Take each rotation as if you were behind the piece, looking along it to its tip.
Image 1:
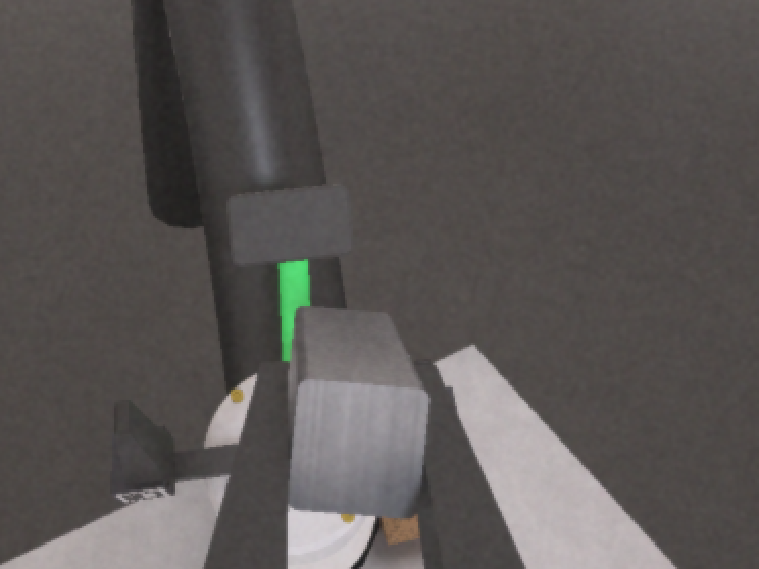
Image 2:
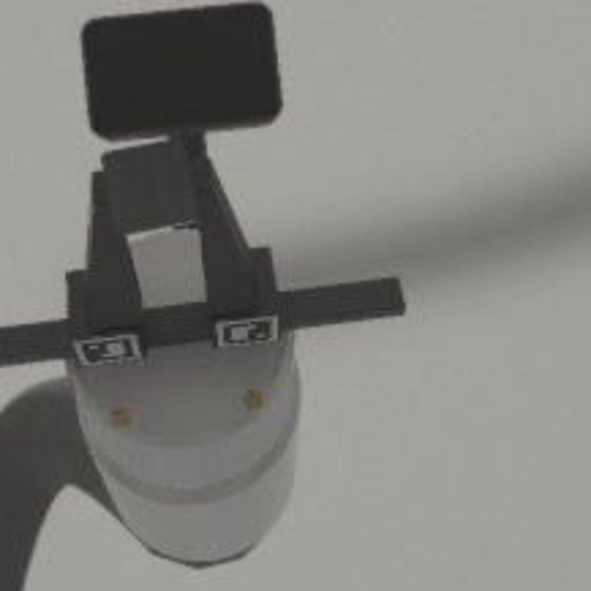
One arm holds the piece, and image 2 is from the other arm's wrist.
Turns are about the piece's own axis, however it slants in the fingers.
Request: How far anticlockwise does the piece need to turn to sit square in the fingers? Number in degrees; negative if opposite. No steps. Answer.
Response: 4
